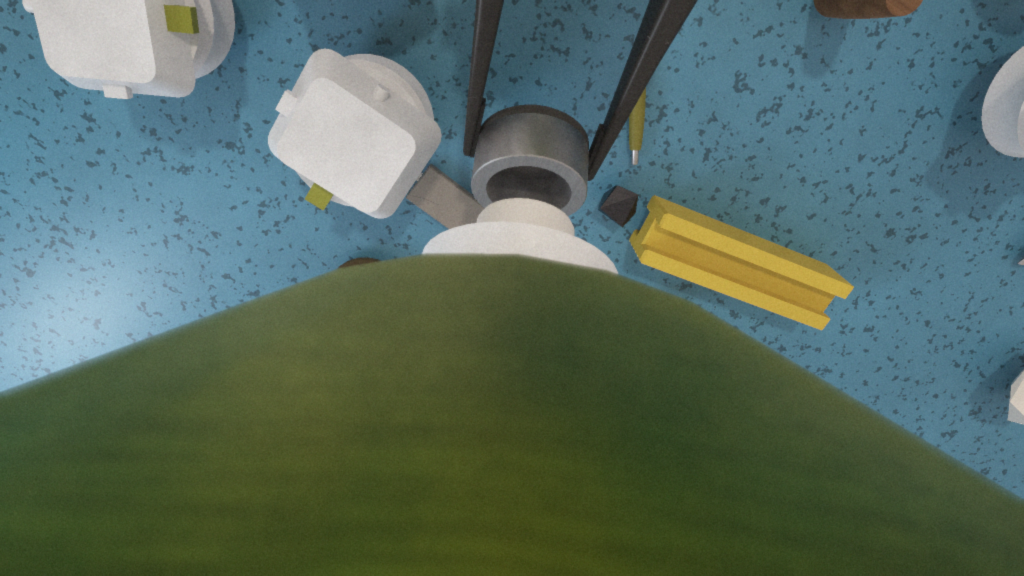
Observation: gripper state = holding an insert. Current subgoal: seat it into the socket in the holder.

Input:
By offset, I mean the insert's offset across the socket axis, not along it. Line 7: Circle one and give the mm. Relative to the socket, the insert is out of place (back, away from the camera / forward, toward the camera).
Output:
Forward, toward the camera, 24.8 mm
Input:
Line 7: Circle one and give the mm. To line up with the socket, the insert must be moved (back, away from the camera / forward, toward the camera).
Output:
Back, away from the camera, 24.8 mm
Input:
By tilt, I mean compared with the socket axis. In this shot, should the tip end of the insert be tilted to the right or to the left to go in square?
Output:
It should be tilted to the left.
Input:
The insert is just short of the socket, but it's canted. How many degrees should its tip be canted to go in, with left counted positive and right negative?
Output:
+2.2°
